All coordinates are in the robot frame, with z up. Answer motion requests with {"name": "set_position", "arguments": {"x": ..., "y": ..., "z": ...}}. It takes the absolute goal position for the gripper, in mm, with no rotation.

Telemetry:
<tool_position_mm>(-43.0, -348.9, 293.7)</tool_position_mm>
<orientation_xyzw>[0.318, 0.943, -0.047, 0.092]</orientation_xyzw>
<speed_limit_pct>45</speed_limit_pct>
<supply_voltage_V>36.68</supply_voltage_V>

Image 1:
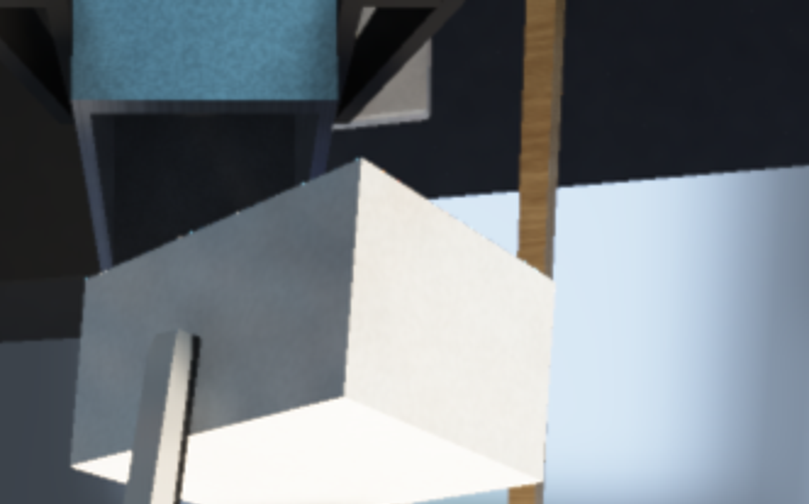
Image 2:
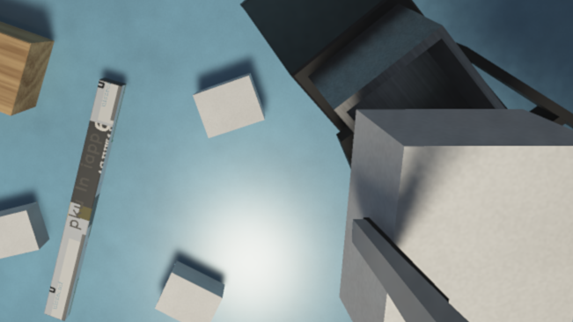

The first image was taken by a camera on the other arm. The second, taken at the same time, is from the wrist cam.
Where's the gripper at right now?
(-43.0, -348.9, 293.7)
